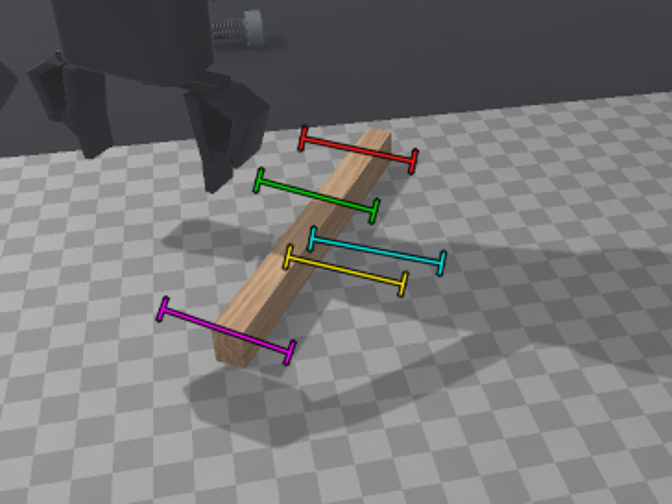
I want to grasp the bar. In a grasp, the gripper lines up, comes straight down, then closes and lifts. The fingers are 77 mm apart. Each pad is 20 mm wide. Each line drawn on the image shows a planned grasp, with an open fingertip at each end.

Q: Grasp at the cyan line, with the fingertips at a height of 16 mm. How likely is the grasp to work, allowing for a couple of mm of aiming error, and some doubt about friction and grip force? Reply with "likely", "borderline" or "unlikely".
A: unlikely
